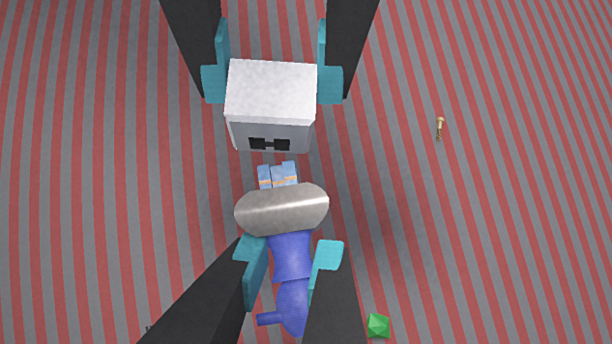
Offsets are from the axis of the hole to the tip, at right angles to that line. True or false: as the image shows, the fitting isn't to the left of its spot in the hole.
True
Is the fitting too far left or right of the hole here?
right
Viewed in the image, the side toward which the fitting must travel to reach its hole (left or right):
Left
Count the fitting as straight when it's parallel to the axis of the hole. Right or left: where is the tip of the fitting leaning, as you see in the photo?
left
